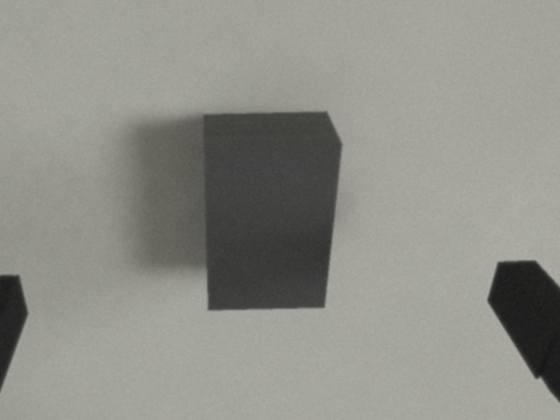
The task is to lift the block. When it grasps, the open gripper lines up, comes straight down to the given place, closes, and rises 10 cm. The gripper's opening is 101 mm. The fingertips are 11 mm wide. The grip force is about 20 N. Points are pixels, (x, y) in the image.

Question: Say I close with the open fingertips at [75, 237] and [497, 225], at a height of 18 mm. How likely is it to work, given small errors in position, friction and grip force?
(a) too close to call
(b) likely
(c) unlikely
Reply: a
